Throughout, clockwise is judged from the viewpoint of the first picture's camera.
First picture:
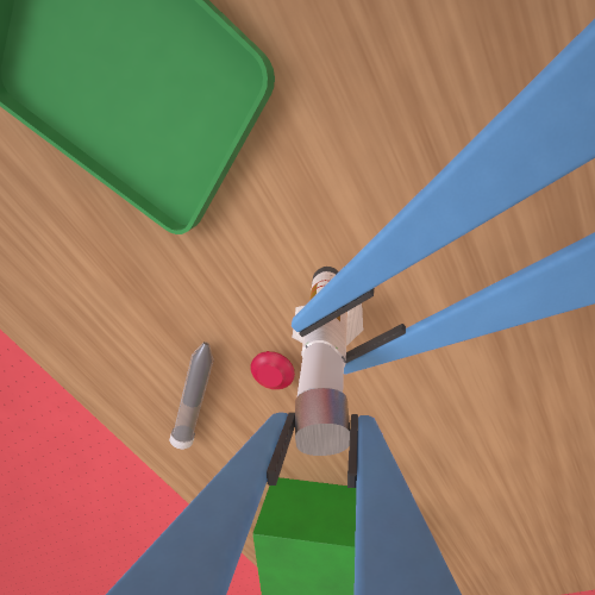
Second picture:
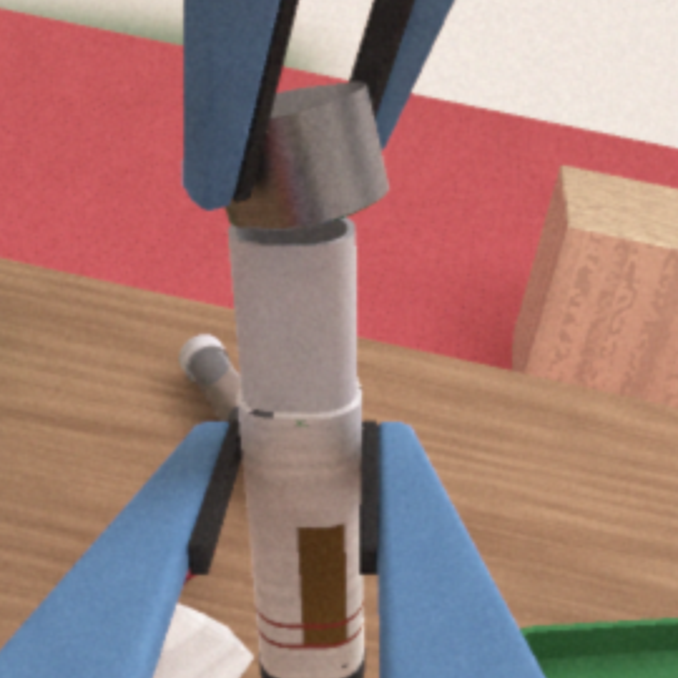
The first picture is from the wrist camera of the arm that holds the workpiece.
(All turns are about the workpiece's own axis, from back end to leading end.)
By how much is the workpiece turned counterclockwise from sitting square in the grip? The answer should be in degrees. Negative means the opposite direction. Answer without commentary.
-1
